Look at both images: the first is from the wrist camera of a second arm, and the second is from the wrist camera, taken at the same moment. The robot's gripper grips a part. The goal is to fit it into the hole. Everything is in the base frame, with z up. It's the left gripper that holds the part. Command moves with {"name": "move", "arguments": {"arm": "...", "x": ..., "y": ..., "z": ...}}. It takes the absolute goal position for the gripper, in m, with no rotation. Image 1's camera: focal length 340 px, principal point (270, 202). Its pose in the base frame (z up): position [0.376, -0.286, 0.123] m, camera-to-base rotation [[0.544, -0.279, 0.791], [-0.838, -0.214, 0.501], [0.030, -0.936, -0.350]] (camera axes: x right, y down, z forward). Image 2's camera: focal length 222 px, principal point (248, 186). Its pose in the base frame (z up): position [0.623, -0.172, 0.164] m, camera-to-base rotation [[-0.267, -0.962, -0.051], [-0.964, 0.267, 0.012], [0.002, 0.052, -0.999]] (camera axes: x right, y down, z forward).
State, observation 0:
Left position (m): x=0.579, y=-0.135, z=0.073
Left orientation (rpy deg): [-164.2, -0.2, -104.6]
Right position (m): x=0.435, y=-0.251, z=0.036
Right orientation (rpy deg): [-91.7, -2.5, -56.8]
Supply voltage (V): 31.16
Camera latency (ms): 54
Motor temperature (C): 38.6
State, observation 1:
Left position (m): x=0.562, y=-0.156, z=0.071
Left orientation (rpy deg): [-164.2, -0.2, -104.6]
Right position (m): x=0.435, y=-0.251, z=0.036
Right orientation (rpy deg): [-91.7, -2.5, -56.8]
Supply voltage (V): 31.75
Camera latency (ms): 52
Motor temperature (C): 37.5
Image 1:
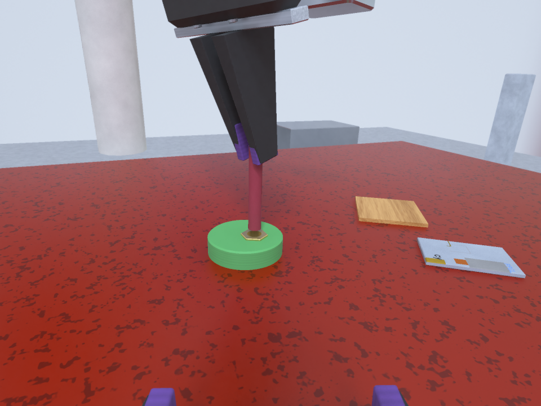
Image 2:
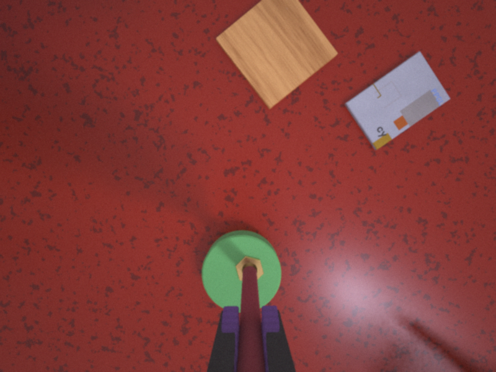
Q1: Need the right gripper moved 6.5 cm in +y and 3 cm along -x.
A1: {"name": "move", "arguments": {"arm": "right", "x": 0.405, "y": -0.186, "z": 0.036}}
